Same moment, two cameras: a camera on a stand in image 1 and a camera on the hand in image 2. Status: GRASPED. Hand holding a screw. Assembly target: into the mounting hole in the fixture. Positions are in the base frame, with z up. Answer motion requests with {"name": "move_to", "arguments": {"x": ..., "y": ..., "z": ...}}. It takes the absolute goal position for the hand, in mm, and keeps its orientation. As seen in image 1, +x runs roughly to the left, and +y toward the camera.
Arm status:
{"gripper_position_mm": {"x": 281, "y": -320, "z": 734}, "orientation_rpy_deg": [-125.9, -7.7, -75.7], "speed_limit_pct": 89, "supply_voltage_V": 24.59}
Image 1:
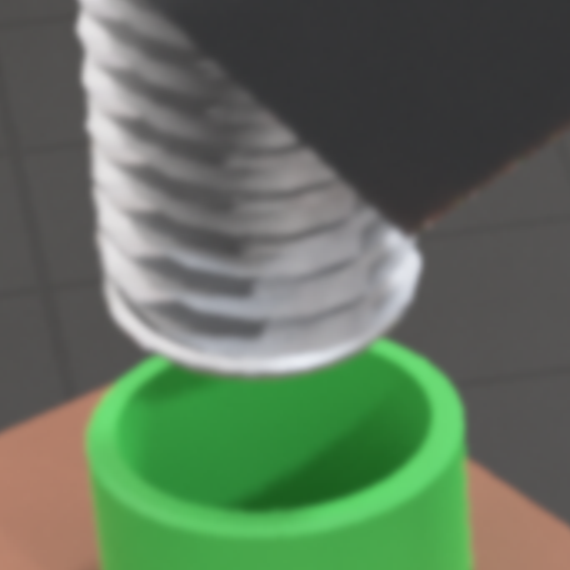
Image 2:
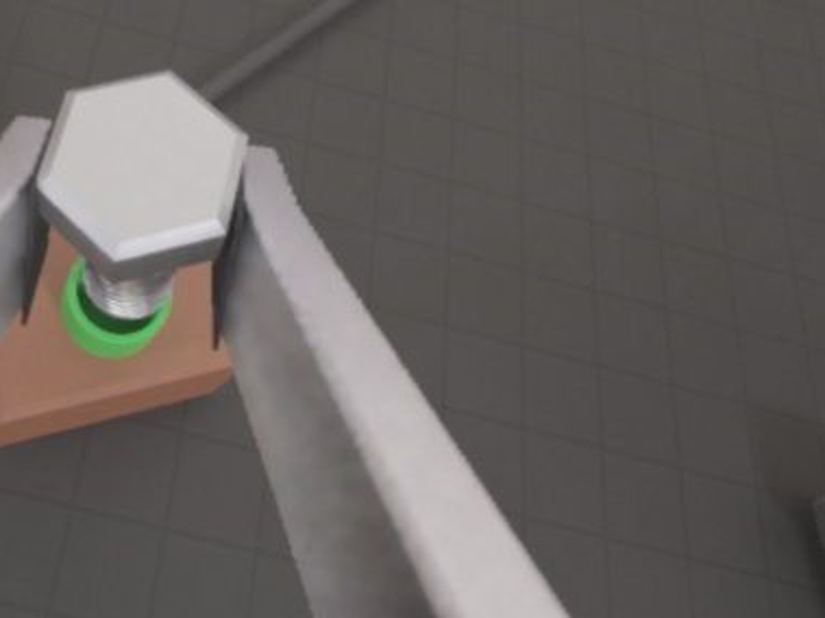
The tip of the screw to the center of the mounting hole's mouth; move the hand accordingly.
{"name": "move_to", "arguments": {"x": 281, "y": -320, "z": 726}}
